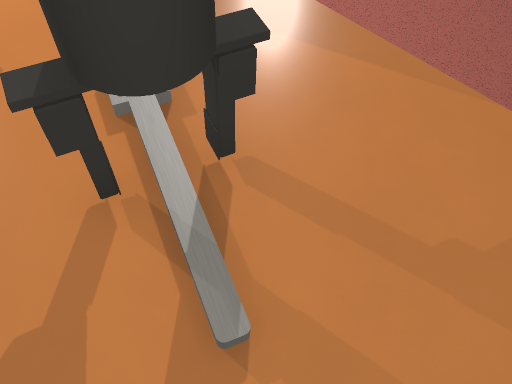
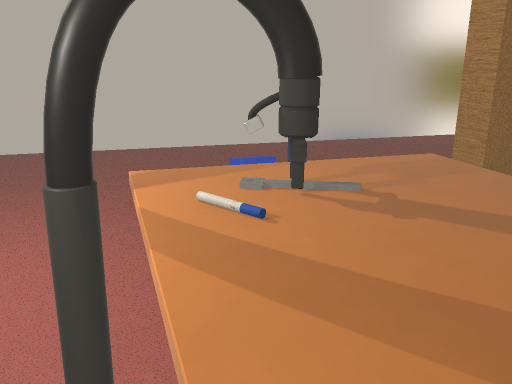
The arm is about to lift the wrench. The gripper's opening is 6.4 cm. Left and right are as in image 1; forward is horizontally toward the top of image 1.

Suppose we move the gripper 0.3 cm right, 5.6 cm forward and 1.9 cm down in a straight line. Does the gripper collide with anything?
Yes
